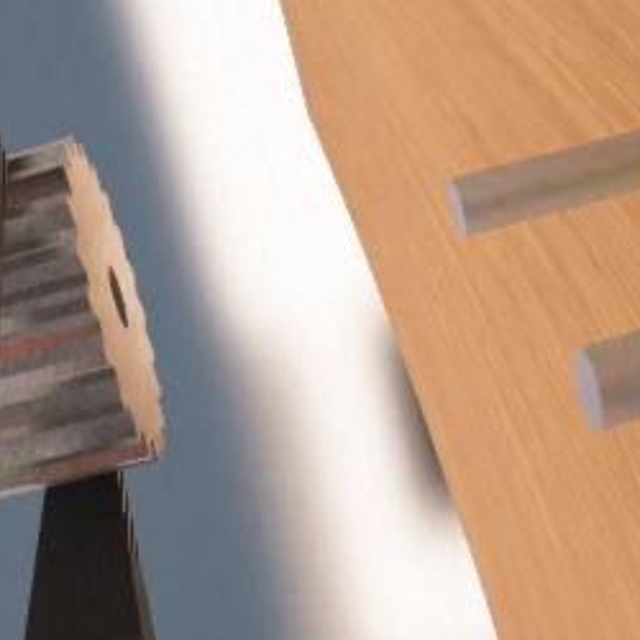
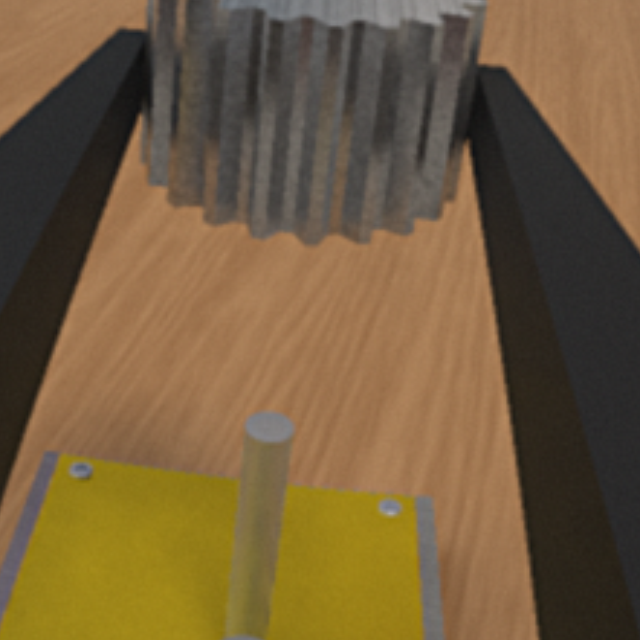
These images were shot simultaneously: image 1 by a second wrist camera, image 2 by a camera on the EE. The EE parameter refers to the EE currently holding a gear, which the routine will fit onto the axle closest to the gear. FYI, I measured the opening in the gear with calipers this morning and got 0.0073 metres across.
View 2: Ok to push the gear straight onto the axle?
Yes. It's lined up and straight, so slide it straight on.
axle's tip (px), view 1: [456, 208]
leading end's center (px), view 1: [118, 296]
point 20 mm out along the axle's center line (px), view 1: [283, 254]
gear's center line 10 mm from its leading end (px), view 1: [33, 320]
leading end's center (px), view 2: [299, 165]
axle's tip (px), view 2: [269, 426]
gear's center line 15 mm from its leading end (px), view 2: [312, 44]
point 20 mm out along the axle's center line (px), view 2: [283, 302]
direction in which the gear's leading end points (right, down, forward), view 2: [-0.10, 0.93, 0.34]
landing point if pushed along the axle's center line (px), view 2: [270, 425]
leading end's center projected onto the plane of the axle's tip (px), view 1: [456, 207]
